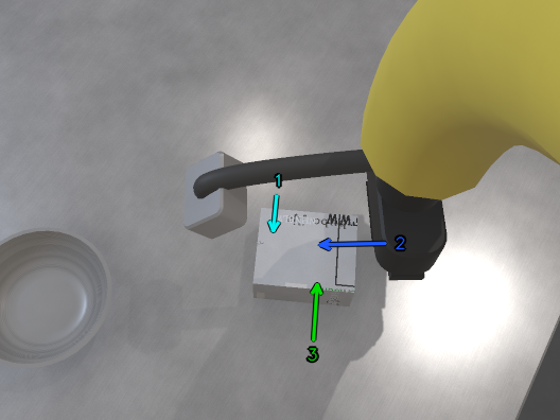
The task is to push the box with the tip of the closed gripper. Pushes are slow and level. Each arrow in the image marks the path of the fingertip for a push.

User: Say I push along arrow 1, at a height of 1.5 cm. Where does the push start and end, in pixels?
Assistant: From [276, 196] to [273, 230]

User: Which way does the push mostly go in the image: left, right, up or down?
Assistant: down

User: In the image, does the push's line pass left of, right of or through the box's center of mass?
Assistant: Left of it

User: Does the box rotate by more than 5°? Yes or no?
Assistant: Yes
